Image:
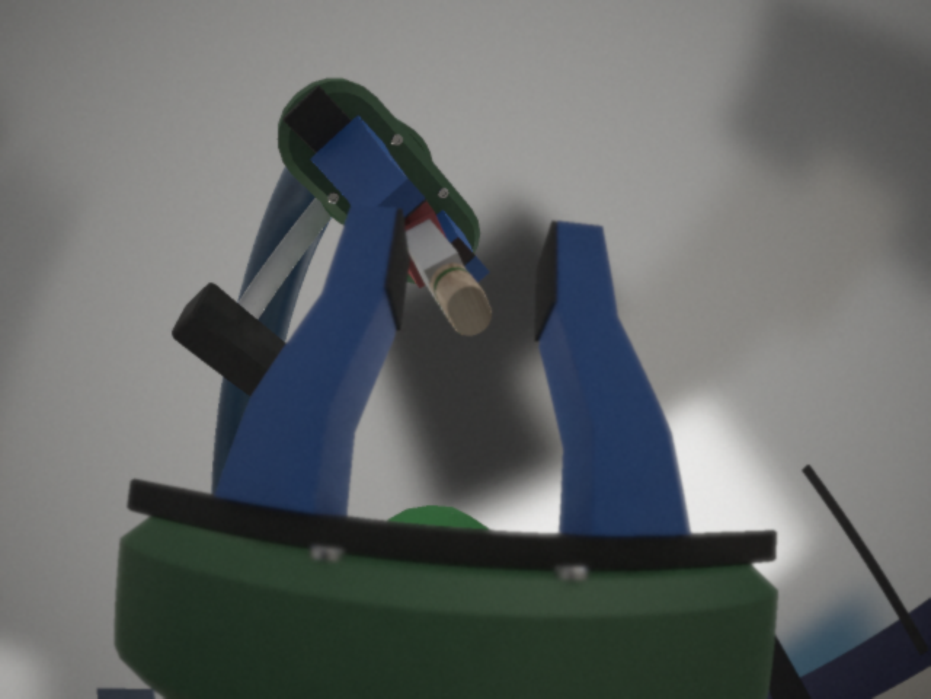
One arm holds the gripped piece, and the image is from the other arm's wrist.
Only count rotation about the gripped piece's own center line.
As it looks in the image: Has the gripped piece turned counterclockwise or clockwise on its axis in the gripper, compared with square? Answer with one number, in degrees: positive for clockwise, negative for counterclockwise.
15
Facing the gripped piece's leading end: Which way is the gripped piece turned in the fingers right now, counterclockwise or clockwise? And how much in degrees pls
clockwise, 15 deg
